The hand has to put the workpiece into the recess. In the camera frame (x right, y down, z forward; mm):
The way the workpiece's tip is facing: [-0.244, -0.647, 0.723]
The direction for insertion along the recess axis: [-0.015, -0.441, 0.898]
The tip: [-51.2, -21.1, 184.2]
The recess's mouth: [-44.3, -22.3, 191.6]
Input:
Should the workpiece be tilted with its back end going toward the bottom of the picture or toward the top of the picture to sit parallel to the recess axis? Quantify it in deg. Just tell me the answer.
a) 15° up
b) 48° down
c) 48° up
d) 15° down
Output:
a

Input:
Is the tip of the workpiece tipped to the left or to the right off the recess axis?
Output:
Left

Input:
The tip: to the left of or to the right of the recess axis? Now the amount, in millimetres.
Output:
Left, 7.0 mm

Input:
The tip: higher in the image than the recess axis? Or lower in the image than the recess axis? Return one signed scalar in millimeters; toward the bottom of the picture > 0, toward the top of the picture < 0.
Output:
-2.1
